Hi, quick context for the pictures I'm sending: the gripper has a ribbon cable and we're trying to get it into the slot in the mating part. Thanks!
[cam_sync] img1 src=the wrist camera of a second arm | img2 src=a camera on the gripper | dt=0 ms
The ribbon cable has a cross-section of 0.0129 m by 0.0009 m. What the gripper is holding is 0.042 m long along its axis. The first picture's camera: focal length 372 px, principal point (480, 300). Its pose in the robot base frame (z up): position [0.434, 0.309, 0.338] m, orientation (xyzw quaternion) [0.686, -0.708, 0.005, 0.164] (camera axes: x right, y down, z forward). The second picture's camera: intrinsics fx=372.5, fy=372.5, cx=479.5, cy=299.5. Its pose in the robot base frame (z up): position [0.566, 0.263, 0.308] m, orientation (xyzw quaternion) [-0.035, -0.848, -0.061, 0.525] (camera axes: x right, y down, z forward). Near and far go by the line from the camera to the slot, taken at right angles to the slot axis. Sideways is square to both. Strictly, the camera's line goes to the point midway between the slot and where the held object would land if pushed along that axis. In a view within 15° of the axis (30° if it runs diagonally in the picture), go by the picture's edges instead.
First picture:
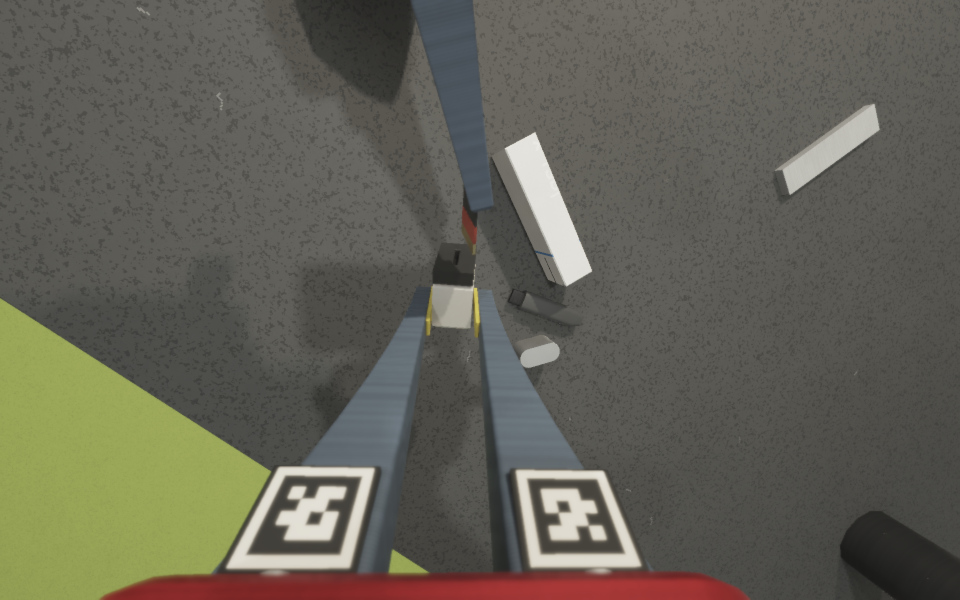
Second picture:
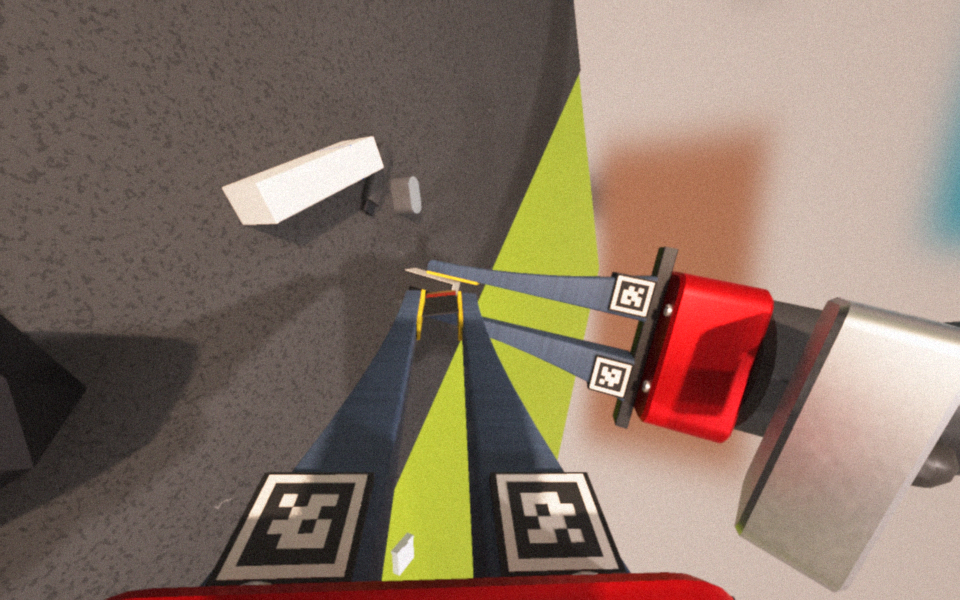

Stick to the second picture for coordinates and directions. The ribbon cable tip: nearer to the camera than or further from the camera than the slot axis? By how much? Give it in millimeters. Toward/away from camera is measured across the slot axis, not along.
12.1 mm nearer

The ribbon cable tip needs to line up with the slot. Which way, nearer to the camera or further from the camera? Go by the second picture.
Further

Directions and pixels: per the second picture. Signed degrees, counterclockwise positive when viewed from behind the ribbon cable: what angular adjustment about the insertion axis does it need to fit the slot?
-20

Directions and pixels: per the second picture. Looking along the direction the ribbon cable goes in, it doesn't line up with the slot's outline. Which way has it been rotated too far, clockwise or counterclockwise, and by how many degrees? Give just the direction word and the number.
counterclockwise 20

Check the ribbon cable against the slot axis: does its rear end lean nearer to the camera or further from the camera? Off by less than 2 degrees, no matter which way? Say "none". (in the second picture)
Nearer

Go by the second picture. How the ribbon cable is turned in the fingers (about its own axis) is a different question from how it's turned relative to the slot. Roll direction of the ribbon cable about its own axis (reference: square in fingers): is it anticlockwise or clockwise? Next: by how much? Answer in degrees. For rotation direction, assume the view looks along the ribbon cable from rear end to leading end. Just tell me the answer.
9 degrees anticlockwise

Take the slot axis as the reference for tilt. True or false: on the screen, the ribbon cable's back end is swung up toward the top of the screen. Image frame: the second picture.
False
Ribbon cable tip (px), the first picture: (468, 242)
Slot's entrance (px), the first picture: (456, 256)
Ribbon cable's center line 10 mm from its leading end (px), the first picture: (469, 216)
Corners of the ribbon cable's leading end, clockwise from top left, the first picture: (461, 231), (464, 231), (475, 254), (472, 254)
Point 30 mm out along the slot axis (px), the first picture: (459, 172)
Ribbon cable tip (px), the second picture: (441, 292)
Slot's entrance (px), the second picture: (421, 291)
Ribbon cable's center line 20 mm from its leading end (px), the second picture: (441, 301)
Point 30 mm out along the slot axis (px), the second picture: (399, 300)
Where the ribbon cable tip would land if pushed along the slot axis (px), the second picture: (447, 289)
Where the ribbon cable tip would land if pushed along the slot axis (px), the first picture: (466, 271)

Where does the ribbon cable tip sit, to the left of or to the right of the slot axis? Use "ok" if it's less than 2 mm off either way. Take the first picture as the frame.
Right

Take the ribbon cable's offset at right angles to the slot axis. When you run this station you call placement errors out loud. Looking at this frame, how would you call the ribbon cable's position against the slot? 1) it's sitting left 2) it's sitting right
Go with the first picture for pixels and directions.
2
